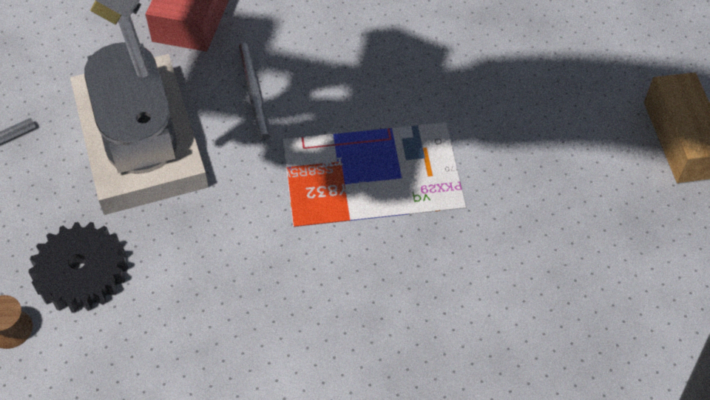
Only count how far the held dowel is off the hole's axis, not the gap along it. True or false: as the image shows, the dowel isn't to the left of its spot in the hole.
True
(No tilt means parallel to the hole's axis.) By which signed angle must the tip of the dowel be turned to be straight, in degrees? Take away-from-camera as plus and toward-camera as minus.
+3°
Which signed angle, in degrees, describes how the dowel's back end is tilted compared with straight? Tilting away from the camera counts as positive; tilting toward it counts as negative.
+3°
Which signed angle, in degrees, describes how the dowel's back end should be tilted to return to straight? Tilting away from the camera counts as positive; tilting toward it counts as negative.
-3°
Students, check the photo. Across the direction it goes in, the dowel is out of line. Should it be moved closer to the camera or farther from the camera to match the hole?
Farther
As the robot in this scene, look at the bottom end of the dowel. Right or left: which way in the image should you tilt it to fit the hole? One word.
left
